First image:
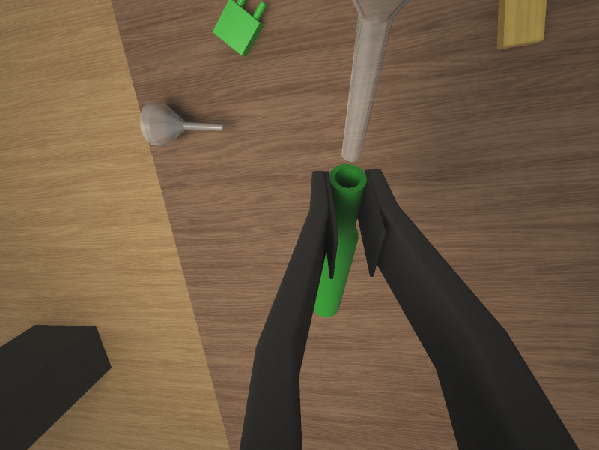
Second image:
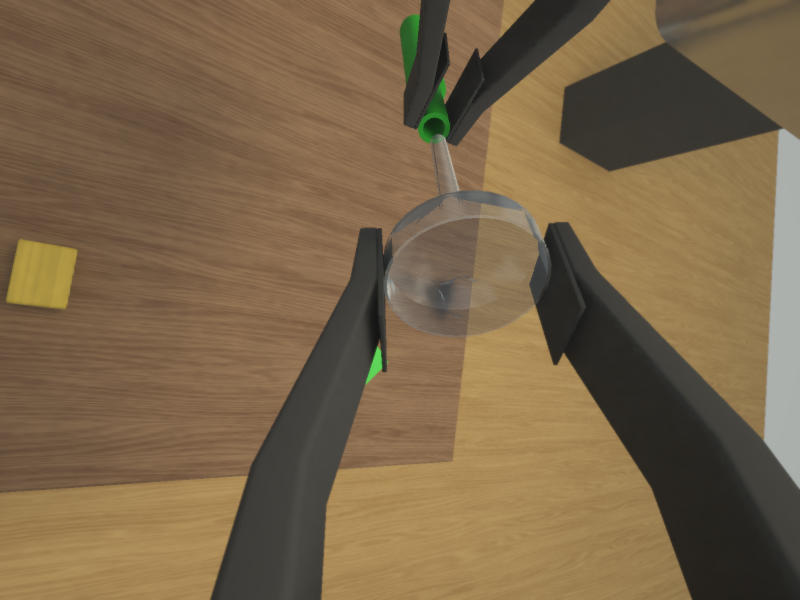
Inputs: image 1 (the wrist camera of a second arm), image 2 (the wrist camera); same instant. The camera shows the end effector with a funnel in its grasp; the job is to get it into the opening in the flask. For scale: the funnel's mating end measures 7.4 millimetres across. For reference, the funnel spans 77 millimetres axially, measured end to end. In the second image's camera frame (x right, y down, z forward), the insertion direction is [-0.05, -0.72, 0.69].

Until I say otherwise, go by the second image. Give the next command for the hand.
It's lined up and straight, so push it straight in.
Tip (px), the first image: [351, 154]
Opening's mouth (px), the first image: [347, 177]
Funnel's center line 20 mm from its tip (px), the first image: [361, 99]
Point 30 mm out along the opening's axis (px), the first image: [361, 102]
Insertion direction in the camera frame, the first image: [-0.01, 0.55, 0.84]
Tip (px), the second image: [437, 141]
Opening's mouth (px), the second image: [434, 128]
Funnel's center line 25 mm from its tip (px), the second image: [445, 177]
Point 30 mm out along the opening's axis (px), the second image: [442, 168]
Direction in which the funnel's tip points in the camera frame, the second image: [-0.05, -0.72, 0.70]
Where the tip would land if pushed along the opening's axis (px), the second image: [435, 128]
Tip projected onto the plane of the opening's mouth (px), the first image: [347, 178]
